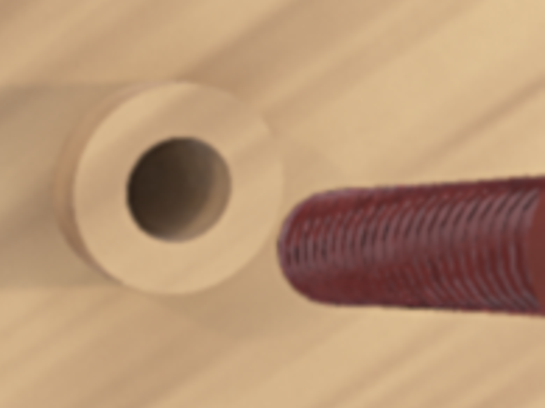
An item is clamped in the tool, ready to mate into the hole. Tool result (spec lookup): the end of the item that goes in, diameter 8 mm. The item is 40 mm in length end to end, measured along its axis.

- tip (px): [331, 247]
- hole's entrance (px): [178, 190]
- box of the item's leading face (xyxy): [275, 190, 387, 304]
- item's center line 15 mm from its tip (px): [449, 246]
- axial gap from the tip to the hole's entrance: 36.9 mm
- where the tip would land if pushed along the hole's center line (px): [140, 194]
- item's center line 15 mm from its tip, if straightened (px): [440, 277]
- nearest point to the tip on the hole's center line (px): [379, 242]

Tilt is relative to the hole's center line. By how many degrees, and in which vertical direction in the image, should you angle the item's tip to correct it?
7° up

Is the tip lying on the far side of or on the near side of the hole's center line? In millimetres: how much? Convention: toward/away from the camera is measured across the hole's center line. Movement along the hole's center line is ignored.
near side, 3.0 mm

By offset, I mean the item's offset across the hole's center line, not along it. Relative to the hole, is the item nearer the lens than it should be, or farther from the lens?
Nearer
